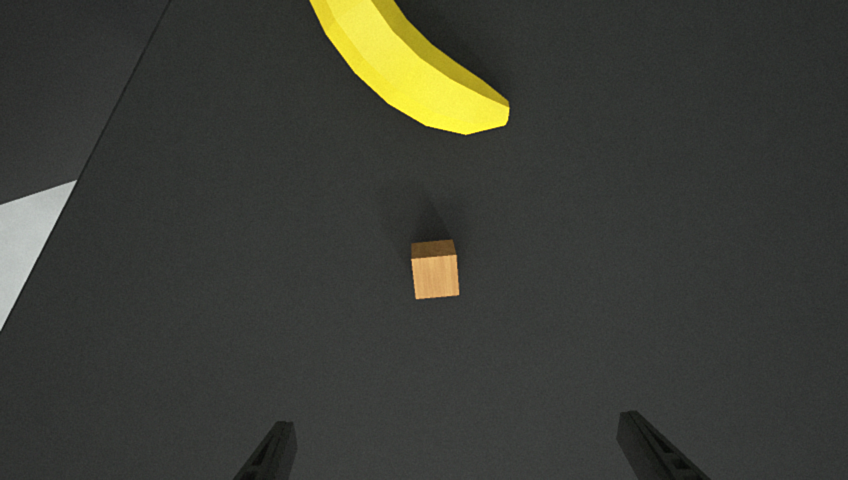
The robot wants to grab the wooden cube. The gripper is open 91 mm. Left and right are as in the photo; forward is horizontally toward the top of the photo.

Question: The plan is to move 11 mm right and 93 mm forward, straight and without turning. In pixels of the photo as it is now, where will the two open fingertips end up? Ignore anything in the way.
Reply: [307, 86] and [732, 78]

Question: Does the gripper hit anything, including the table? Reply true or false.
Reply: false

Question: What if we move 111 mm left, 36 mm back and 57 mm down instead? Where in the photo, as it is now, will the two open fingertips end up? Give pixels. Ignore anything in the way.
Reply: [71, 406] and [288, 400]

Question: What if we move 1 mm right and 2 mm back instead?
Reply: [301, 440] and [620, 430]

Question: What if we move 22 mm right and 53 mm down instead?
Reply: [386, 333] and [618, 326]

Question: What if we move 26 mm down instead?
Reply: [314, 376] and [585, 369]
